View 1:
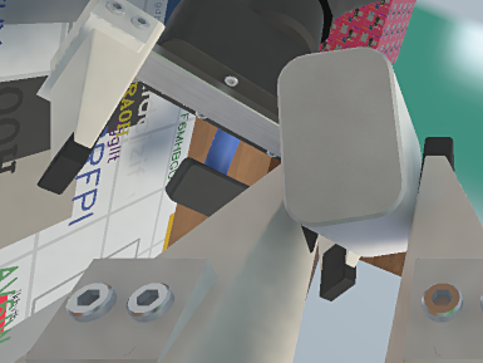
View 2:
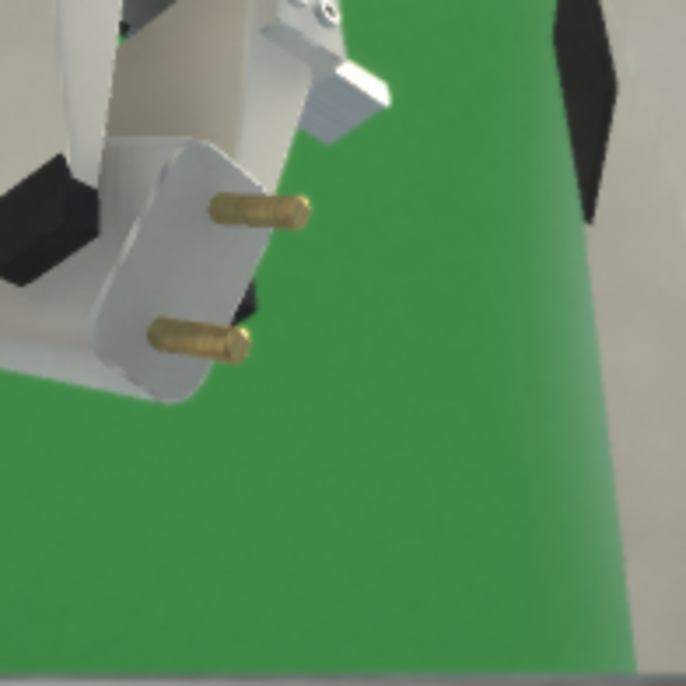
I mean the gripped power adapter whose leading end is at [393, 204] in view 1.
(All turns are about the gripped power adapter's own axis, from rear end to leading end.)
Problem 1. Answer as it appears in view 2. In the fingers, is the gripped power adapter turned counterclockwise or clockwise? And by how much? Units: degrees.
9° clockwise

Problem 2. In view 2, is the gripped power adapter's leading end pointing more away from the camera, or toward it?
toward

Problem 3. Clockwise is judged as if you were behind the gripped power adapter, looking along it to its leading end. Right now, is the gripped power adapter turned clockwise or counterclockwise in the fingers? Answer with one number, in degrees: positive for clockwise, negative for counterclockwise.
-9

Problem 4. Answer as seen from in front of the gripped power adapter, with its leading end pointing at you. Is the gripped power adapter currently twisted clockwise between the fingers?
yes

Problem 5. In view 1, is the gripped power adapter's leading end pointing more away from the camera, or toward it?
away
